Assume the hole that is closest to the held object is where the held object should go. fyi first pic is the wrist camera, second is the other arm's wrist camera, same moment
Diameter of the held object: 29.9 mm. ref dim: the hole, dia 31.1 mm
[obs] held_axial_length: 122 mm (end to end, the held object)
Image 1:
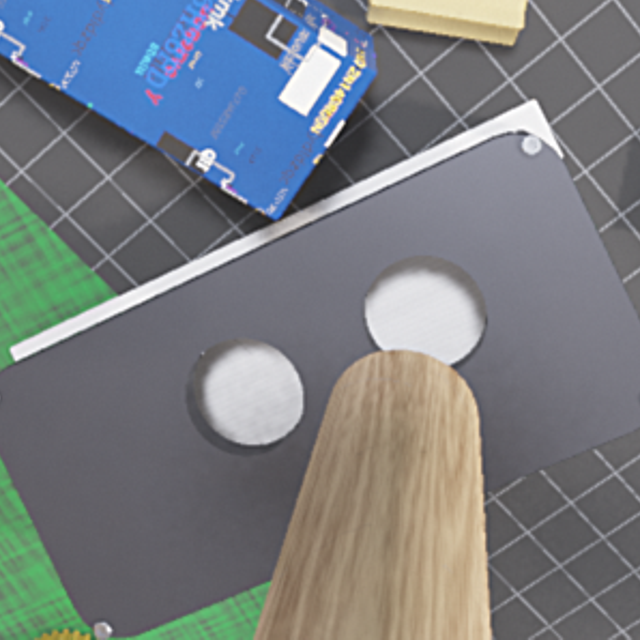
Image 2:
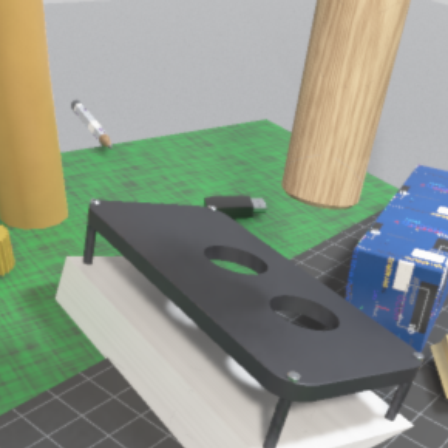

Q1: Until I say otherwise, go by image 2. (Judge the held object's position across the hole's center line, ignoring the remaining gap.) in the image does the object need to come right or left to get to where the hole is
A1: right
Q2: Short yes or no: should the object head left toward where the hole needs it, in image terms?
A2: No
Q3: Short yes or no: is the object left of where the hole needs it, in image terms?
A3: Yes
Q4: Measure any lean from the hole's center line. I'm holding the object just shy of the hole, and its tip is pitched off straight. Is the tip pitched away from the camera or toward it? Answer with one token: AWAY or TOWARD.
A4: AWAY
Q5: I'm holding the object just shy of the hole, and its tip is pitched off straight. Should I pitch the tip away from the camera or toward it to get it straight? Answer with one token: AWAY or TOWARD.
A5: TOWARD
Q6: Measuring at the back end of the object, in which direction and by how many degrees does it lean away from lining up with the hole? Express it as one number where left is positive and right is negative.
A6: +5°
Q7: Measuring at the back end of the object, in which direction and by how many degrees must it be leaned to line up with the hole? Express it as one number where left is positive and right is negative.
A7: -5°
